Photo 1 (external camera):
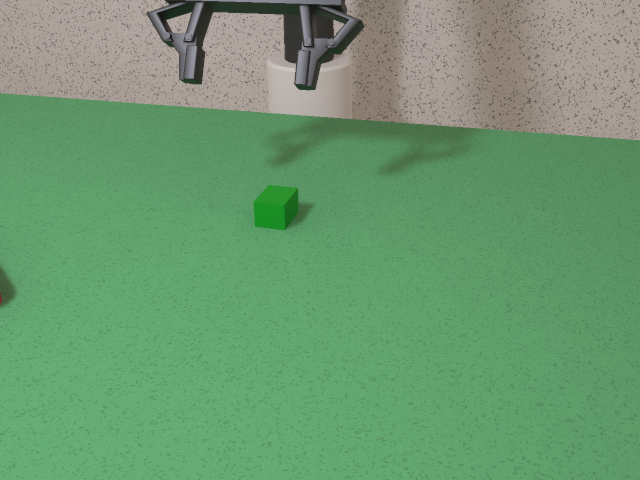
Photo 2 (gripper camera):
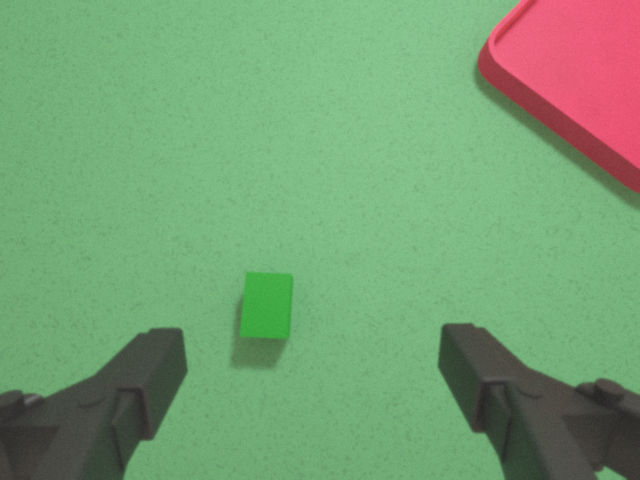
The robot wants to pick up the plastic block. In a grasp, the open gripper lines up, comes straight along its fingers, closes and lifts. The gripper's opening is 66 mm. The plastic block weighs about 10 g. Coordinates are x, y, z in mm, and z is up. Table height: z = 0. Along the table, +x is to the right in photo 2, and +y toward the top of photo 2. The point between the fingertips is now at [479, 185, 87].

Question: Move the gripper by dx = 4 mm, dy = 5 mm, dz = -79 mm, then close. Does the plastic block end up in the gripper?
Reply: No.

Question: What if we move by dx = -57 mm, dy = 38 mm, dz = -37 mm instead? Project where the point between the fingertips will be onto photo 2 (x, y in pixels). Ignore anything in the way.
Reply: [164, 238]

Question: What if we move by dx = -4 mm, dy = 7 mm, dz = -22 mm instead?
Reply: [302, 322]

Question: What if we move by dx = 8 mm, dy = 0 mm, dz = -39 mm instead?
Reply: [335, 341]

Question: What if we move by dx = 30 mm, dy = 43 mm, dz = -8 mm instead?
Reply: [410, 201]
